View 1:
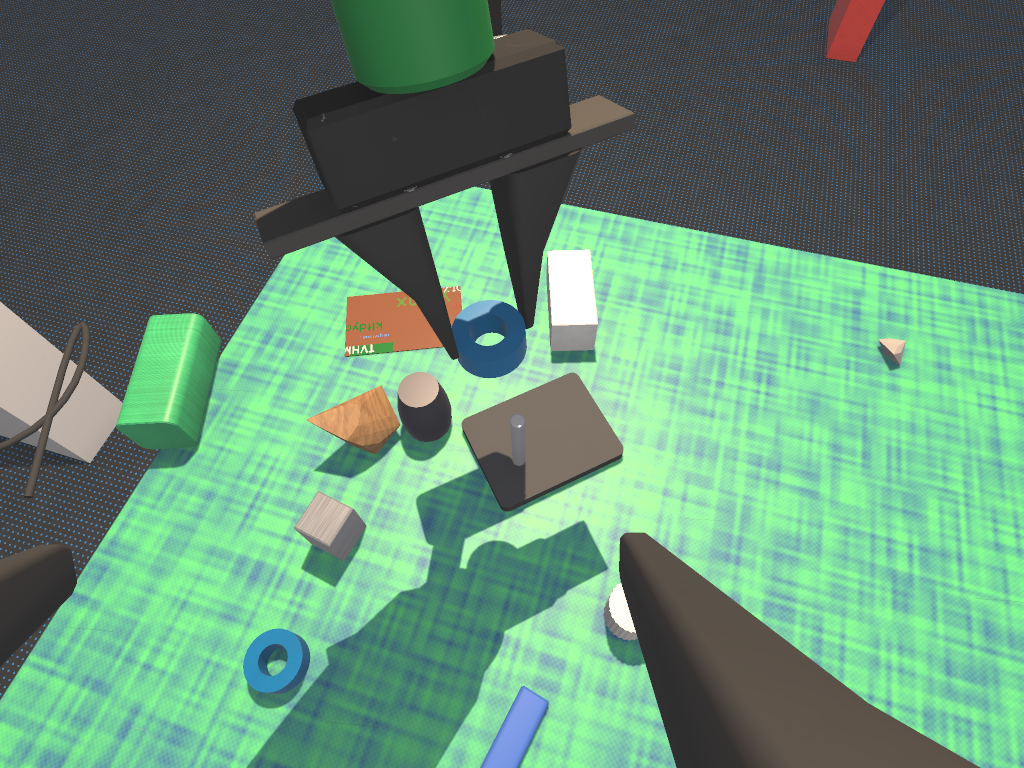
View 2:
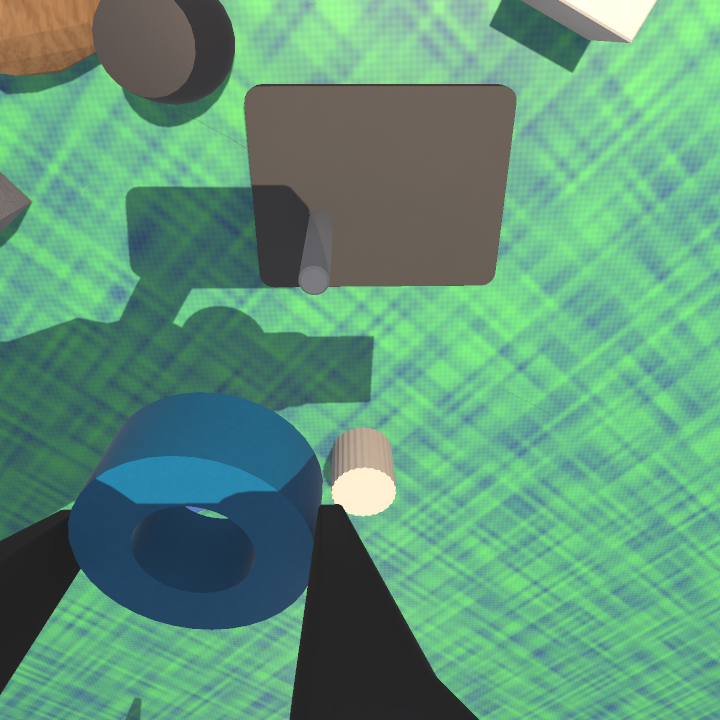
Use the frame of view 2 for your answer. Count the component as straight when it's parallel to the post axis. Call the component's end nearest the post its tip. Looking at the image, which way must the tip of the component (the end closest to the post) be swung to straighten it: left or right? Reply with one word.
left
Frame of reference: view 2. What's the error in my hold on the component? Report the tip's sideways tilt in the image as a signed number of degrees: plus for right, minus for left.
2.1°
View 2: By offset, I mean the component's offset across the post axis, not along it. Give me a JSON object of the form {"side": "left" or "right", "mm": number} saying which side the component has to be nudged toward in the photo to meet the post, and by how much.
{"side": "right", "mm": 10.7}
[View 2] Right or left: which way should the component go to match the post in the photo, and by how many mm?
Right, 10.7 mm
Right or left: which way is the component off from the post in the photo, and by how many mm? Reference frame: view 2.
Left, 10.7 mm
